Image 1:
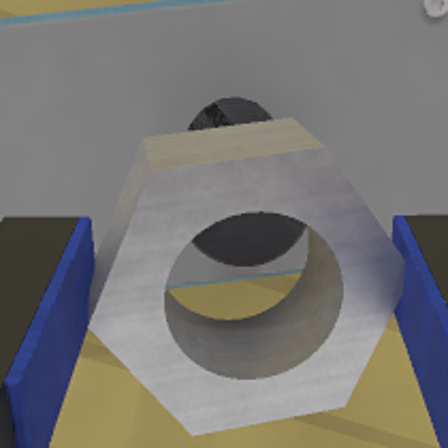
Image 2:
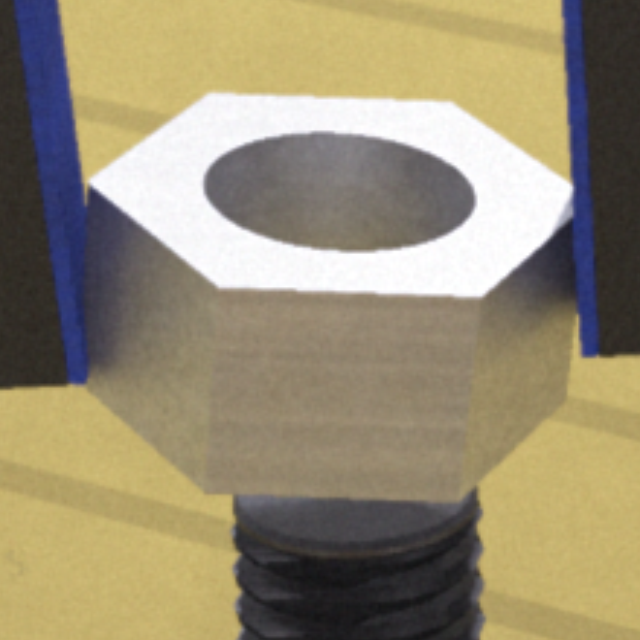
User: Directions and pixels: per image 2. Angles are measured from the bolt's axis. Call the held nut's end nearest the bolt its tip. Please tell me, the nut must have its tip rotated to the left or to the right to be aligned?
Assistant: To the right.

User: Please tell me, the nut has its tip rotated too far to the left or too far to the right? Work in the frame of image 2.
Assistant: Too far to the left.

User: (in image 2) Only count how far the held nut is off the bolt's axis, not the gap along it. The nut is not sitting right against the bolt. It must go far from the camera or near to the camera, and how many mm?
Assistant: Far from the camera, by 4.5 mm.

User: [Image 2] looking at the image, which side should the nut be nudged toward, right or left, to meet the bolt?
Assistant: right

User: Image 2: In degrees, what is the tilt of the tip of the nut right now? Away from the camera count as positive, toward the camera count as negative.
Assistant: +4°

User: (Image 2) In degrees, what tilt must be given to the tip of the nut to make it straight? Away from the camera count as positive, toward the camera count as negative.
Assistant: -4°

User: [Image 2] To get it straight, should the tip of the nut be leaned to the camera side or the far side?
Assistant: Lean it 4° to the camera side.
